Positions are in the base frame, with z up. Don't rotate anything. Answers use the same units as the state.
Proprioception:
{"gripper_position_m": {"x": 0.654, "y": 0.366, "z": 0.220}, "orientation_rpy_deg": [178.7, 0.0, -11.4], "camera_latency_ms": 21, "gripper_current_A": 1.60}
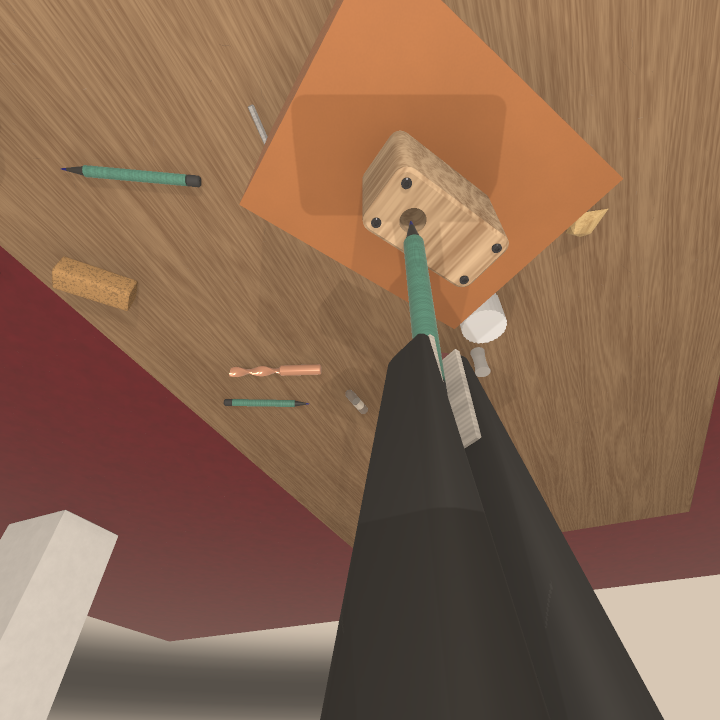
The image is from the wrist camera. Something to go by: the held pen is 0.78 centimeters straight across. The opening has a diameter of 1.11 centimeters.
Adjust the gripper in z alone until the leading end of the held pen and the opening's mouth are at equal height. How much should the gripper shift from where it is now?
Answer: {"x": 0.000, "y": 0.000, "z": -0.002}
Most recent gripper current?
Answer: 1.60 A
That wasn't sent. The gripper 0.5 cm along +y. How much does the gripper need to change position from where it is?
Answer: {"x": 0.000, "y": 0.005, "z": 0.000}
